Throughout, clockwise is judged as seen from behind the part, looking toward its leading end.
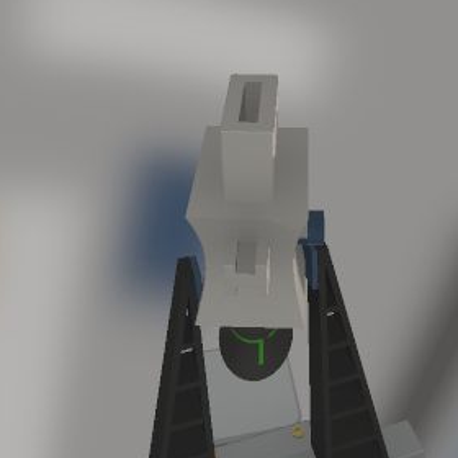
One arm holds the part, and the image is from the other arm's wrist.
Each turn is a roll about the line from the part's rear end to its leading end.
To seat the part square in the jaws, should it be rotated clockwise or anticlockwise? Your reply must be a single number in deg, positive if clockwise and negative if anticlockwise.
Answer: 19

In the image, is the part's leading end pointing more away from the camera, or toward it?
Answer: toward
